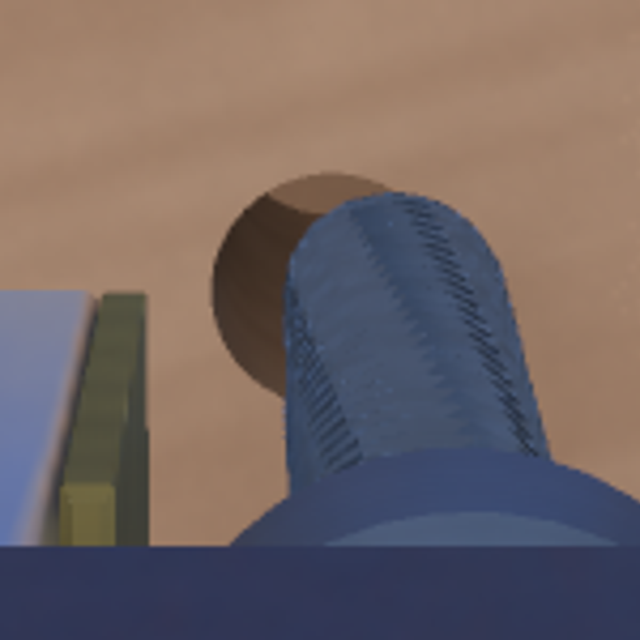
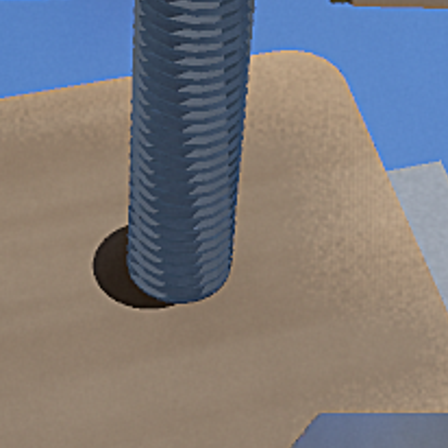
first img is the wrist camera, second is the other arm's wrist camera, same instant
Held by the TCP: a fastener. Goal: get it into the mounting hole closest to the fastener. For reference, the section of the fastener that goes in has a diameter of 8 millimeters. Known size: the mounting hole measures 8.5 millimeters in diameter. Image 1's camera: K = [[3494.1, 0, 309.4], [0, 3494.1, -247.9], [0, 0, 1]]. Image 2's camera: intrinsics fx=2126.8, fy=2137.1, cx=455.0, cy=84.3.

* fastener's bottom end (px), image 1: [393, 297]
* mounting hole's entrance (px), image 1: [331, 291]
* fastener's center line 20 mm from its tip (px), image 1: [421, 495]
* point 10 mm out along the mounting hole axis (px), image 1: [333, 378]
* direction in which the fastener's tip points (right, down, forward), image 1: [-0.02, -0.14, 0.99]
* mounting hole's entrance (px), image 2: [150, 264]
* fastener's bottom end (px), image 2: [179, 264]
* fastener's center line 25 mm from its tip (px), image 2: [193, 25]
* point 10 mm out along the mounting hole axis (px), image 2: [151, 174]
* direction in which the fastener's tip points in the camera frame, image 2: [-0.13, 0.69, 0.71]
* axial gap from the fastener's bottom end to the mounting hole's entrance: 0.2 mm
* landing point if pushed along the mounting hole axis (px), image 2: [179, 266]
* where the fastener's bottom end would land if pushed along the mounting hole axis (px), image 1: [393, 295]

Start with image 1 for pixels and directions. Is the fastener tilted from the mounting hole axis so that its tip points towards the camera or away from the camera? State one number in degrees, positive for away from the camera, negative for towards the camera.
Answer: -1

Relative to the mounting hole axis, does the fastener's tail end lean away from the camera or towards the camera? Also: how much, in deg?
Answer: away, 1°

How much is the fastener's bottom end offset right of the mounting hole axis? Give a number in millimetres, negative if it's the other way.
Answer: 2.2

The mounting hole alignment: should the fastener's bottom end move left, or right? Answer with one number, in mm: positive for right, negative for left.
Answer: -2.2

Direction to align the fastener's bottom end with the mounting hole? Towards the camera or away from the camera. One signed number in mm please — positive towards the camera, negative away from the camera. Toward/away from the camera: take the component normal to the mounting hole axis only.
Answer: 0.3
